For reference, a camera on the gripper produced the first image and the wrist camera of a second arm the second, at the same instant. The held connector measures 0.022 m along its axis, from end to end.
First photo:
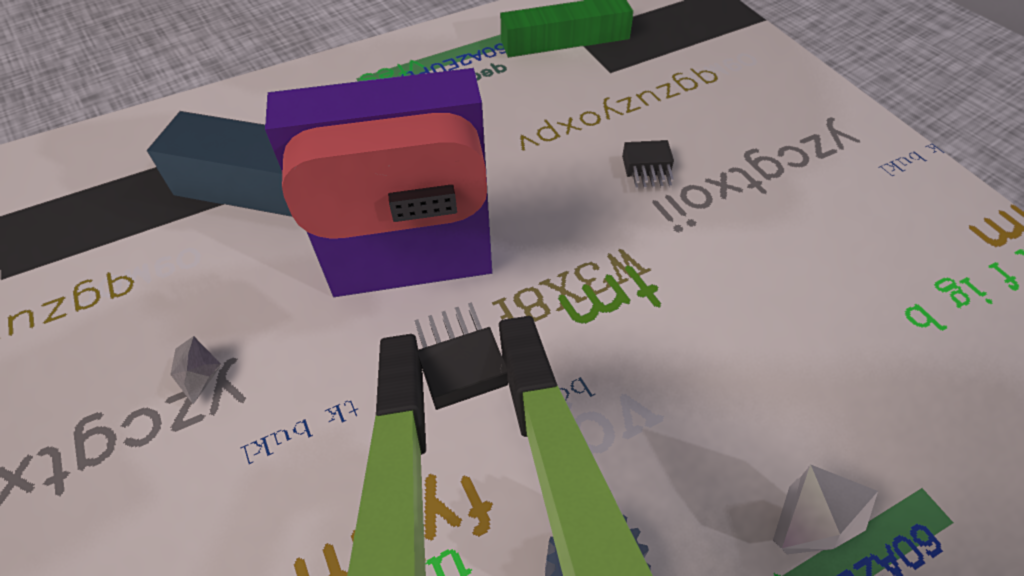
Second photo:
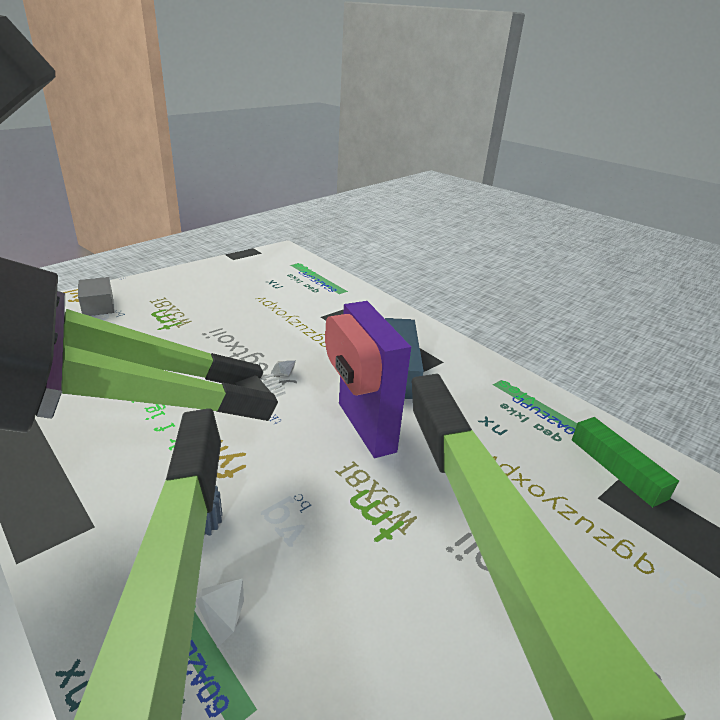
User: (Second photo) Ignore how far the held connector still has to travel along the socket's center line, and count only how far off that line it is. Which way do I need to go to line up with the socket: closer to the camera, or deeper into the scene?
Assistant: Deeper into the scene.
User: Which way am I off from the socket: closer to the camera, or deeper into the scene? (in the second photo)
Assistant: Closer to the camera.
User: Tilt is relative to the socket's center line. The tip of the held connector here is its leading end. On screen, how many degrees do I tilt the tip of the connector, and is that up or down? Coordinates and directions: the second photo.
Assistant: 10°, down
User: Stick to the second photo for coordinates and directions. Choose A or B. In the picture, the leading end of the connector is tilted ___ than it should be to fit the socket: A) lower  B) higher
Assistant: B
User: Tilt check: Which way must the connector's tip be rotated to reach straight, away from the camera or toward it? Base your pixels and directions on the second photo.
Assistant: The tip must be rotated 6° toward the camera.
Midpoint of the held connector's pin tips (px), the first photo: (443, 315)
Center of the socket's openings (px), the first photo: (423, 208)
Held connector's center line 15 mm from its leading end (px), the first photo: (462, 366)
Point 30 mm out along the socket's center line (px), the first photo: (435, 291)
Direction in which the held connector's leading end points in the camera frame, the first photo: [-0.35, -0.80, 0.49]
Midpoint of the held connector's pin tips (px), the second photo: (279, 383)
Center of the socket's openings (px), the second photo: (341, 369)
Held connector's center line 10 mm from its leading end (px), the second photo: (262, 389)
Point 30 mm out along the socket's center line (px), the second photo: (291, 379)
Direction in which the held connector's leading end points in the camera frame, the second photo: [0.83, -0.33, 0.45]
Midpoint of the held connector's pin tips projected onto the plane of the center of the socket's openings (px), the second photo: (342, 371)
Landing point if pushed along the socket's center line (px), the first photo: (428, 207)
